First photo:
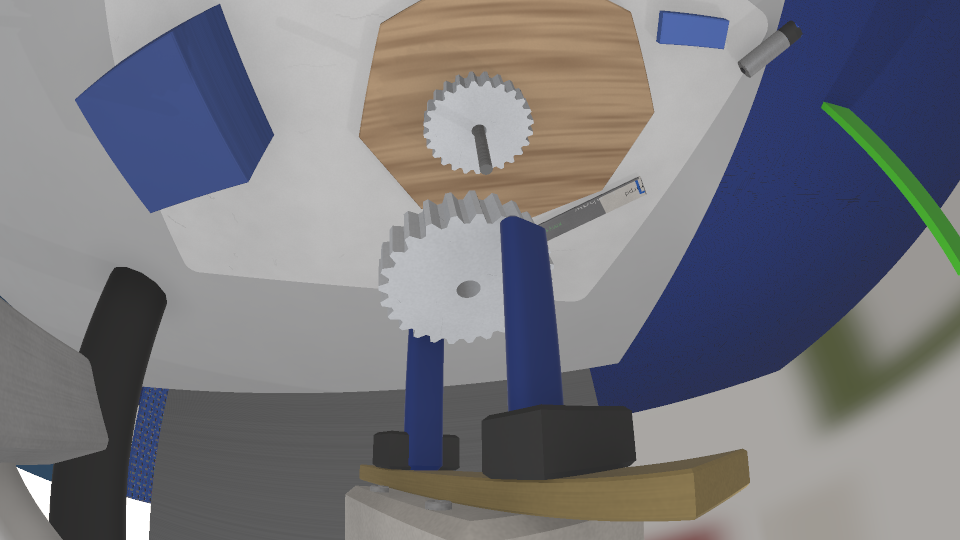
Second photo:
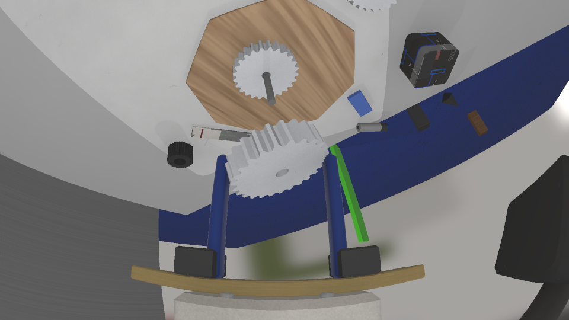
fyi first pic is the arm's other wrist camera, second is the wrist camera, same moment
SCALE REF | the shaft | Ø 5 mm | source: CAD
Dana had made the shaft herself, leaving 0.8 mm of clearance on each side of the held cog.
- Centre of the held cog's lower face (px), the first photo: (462, 263)
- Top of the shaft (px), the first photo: (486, 169)
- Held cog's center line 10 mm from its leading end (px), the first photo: (468, 286)
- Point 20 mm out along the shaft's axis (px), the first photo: (492, 204)
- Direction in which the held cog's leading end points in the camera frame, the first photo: [-0.18, -0.66, 0.73]
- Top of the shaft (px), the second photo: (272, 102)
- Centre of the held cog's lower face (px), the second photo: (273, 154)
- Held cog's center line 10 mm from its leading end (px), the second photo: (281, 171)
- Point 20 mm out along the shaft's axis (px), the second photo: (277, 126)
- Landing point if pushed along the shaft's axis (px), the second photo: (262, 91)
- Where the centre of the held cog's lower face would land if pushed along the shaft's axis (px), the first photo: (454, 170)

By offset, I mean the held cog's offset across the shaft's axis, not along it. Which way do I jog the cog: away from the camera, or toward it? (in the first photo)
away

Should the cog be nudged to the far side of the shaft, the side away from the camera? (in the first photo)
Yes

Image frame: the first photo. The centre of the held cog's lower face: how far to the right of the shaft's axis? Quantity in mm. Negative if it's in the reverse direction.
-11.9

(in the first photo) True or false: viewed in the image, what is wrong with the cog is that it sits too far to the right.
False

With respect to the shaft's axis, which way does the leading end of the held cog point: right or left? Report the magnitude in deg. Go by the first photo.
6° left

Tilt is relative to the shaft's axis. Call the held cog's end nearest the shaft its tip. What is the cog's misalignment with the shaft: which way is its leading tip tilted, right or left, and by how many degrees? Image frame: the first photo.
Left, 6 degrees

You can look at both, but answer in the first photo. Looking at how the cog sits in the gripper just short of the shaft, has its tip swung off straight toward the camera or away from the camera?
Its tip has swung 9° away from the camera.

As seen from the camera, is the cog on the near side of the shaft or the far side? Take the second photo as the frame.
near
